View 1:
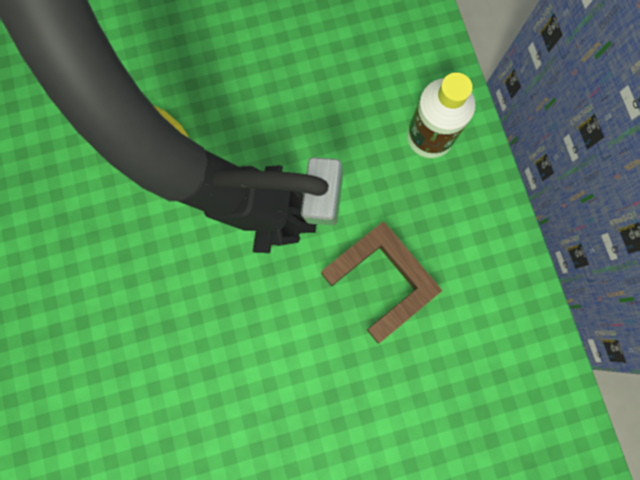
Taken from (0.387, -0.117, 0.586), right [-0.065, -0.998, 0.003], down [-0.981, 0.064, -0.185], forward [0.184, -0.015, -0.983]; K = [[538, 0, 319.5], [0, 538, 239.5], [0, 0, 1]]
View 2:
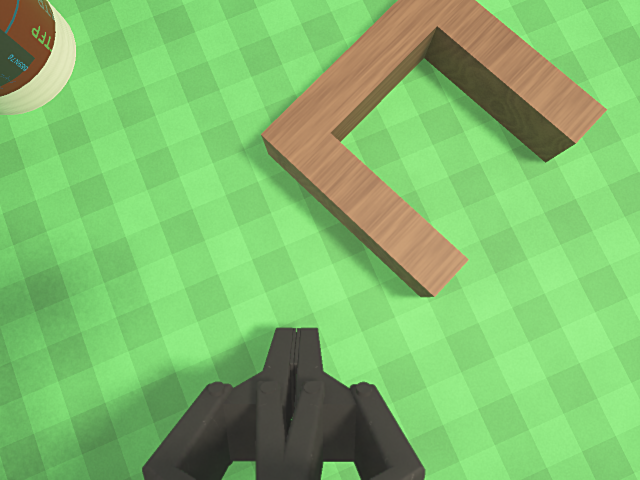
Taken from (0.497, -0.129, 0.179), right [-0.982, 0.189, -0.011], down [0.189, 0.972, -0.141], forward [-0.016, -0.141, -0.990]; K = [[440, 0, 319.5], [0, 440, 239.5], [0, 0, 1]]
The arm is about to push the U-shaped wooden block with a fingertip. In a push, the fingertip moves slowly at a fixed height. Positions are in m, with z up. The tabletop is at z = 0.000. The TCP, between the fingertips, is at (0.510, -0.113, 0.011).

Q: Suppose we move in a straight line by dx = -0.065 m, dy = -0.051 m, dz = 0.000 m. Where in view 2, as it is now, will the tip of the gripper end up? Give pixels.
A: (439, 188)

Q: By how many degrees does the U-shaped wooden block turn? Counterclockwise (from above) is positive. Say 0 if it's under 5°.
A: 21

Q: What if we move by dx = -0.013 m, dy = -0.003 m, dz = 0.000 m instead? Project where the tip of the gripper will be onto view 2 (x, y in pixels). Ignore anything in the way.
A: (330, 339)
